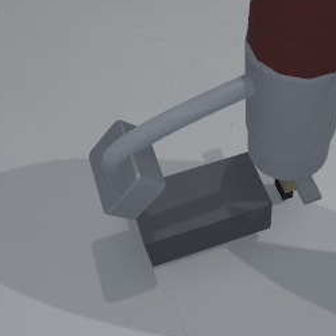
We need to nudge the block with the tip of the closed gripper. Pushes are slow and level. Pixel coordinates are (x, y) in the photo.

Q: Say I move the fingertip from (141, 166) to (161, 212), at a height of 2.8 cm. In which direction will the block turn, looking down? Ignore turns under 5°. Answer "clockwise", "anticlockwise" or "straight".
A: anticlockwise
